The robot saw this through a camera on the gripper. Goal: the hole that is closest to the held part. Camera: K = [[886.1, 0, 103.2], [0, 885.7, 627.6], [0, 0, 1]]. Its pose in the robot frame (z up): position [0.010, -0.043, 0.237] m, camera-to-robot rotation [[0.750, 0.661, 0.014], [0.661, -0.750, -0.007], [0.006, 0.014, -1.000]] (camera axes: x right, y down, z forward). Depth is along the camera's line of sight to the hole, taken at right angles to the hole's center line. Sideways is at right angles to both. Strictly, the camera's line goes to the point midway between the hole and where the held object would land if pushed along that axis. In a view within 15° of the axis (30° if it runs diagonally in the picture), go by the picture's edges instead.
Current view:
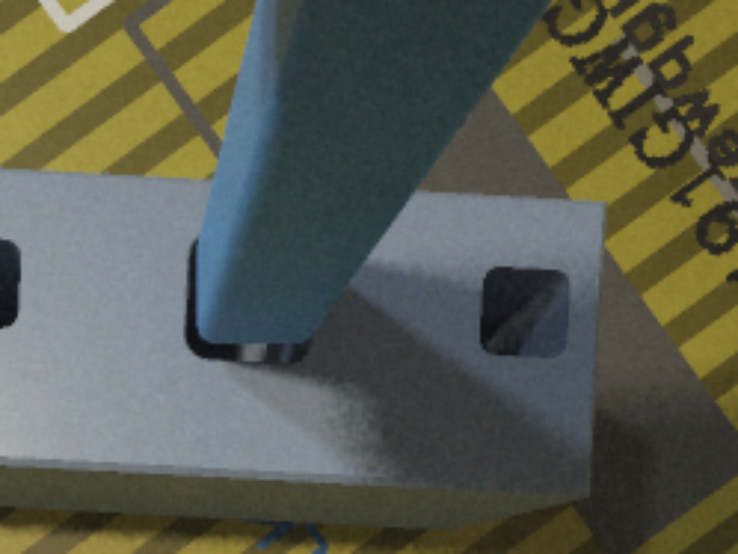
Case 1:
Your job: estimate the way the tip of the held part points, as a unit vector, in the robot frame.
[0.01, 0.00, -1.00]
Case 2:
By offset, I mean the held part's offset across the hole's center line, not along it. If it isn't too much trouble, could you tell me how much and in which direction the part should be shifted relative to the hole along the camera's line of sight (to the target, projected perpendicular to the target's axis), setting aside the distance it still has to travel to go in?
1.1 mm away from the camera
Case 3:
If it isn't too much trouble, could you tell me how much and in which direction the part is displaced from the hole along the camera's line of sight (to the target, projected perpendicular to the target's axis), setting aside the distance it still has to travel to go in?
1.1 mm toward the camera
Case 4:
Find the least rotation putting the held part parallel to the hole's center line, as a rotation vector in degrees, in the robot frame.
[0, 1, 0]
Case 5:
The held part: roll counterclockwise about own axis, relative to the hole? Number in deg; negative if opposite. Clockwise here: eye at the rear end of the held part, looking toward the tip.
3
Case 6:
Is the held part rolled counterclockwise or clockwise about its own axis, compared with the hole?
counterclockwise
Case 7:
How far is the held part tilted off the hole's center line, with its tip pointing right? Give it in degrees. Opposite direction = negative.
1
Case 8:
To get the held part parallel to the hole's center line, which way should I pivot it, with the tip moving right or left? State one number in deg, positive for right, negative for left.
-1
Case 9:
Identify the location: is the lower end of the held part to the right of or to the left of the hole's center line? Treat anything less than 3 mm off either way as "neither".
neither
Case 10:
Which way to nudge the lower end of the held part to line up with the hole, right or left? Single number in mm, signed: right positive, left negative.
0.1
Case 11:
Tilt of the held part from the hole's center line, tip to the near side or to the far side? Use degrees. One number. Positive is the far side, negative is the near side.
0
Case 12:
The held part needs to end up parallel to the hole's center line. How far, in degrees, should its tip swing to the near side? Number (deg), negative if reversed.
0
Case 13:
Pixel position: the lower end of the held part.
[256, 285]
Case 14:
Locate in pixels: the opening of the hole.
[250, 297]
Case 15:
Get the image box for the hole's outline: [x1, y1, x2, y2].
[184, 230, 317, 364]
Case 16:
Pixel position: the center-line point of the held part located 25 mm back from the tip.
[284, 222]
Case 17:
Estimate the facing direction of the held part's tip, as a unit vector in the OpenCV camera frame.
[0.00, -0.01, 1.00]
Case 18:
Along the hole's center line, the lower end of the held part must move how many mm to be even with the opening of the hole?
8.8 mm
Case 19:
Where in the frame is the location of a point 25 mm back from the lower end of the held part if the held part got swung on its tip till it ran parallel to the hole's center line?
[285, 223]
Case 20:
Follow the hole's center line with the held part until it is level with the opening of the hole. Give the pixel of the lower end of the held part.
[247, 302]
